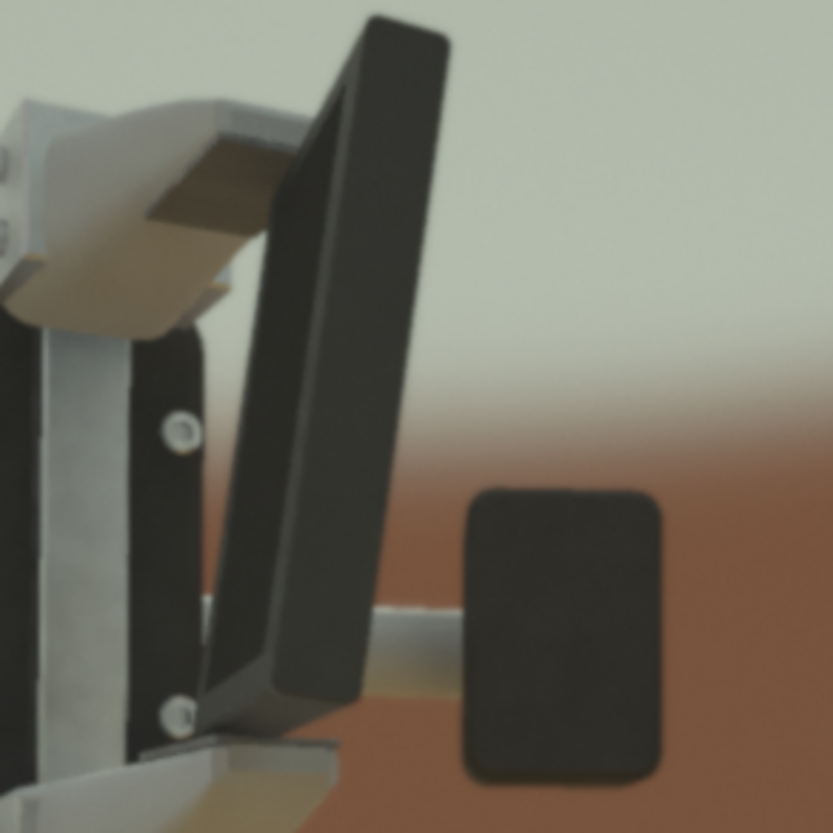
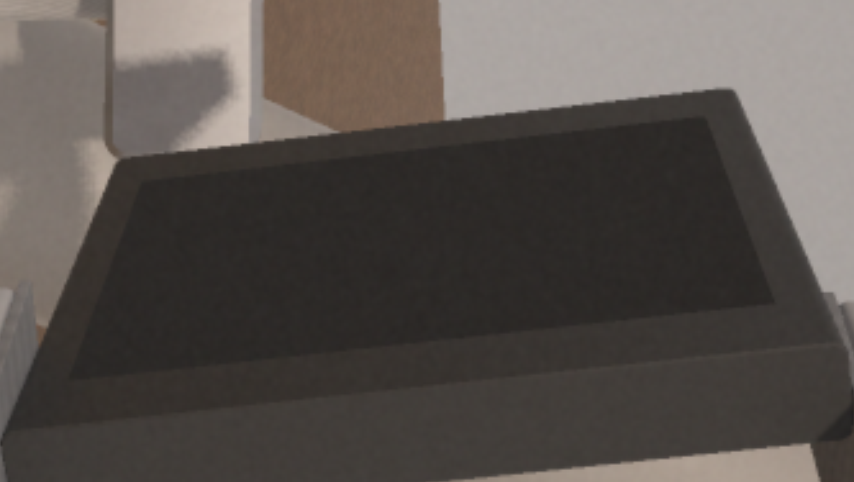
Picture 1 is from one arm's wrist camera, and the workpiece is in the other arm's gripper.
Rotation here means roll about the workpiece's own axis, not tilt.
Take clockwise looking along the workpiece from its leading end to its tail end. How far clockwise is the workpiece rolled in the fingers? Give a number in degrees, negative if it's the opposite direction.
8
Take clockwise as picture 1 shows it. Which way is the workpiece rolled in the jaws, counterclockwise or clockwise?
Clockwise
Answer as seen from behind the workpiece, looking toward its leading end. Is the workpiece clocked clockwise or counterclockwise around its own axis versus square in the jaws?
Counterclockwise
